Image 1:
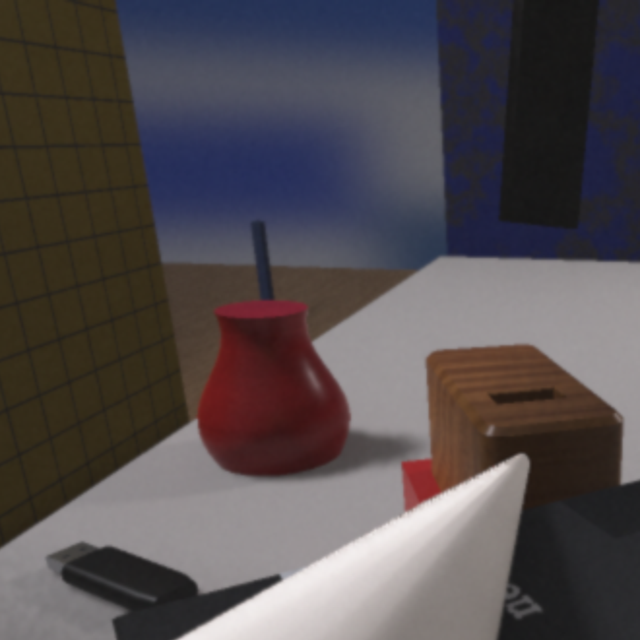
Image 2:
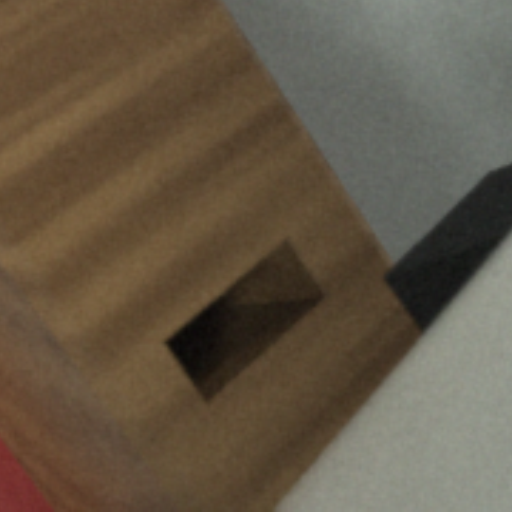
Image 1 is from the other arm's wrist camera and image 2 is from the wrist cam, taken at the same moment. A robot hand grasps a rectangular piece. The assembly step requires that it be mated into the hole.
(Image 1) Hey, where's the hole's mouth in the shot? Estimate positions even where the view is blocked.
[526, 395]
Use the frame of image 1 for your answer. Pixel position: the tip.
[538, 225]
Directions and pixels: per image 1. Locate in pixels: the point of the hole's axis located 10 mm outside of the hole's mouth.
[526, 357]
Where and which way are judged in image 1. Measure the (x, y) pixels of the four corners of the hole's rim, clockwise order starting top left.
[488, 393], [553, 387], [565, 397], [497, 403]
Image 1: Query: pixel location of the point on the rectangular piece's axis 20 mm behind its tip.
[545, 137]
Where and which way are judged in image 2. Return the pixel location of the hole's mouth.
[249, 318]
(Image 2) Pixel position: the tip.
[459, 254]
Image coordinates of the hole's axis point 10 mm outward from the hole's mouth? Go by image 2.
[291, 315]
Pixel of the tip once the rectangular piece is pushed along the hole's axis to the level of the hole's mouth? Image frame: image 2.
[263, 275]
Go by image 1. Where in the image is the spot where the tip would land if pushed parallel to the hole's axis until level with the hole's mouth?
[538, 390]
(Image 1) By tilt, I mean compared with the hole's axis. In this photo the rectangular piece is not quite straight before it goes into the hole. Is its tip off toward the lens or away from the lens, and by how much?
Toward the lens, 6.5°
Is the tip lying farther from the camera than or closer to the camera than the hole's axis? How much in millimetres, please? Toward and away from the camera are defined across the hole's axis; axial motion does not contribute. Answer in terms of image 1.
4 mm farther
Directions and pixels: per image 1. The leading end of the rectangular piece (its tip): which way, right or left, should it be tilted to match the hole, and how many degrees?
Right, 4.8°
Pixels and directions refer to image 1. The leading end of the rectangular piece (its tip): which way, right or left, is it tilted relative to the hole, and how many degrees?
Left, 4.8°
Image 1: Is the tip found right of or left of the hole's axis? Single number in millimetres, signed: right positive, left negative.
+3
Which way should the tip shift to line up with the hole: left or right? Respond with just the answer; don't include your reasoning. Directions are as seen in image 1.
left
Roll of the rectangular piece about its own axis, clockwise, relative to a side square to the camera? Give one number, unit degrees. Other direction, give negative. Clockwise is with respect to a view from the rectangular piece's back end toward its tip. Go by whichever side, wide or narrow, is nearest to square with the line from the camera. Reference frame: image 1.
-18.0
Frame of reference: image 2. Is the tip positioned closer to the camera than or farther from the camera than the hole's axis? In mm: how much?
2 mm farther
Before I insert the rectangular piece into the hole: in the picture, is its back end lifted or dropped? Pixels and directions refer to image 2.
Lifted
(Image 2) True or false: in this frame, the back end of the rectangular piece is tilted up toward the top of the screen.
True
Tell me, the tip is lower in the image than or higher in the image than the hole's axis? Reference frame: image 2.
higher
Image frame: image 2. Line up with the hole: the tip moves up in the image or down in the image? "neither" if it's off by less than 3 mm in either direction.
down
